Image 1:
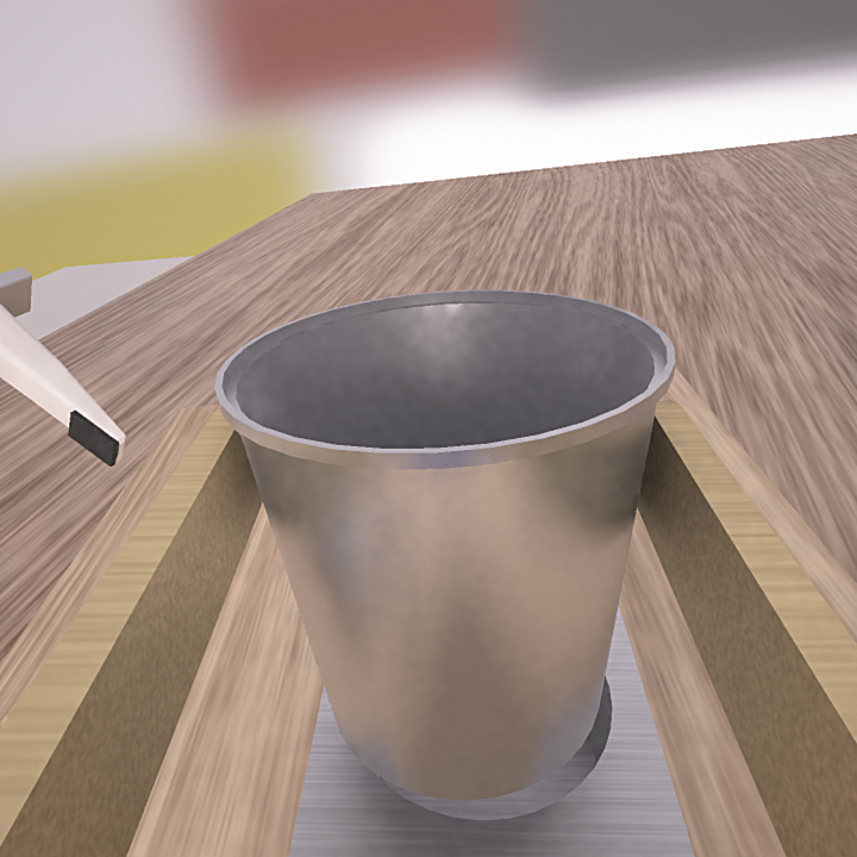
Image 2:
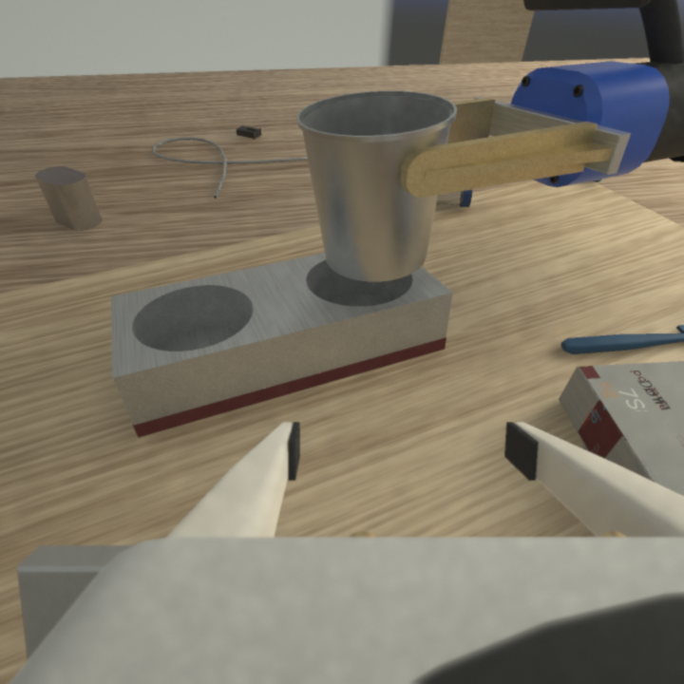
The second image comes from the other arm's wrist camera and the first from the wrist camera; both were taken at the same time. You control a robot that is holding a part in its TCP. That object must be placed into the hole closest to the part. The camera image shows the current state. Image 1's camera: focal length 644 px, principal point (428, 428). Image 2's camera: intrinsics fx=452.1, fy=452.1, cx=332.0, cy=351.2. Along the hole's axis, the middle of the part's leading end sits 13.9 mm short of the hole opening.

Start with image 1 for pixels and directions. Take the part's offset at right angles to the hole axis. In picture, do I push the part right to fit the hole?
Yes
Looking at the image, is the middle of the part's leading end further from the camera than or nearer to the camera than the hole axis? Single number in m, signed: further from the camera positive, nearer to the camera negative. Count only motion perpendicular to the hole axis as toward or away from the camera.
-0.0081
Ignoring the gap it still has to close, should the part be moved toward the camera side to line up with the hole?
No
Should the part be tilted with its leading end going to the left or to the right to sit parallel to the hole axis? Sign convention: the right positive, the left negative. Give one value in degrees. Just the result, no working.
-2.9
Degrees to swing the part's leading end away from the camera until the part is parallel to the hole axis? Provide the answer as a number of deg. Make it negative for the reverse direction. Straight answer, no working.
3.2
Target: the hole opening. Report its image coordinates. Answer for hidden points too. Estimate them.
(476, 686)
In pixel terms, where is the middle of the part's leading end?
(463, 673)
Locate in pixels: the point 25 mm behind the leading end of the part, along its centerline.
(456, 573)
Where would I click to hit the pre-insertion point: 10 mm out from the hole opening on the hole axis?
(477, 654)
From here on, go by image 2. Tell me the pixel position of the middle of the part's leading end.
(375, 253)
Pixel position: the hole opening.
(359, 277)
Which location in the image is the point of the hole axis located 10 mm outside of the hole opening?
(359, 260)
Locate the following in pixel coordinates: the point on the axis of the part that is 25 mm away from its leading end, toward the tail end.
(375, 208)
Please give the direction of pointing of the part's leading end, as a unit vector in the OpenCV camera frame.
[0.06, 0.74, 0.67]
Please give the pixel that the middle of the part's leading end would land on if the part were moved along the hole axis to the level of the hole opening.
(374, 277)
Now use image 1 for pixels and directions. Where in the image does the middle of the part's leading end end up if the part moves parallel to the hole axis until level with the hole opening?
(463, 718)
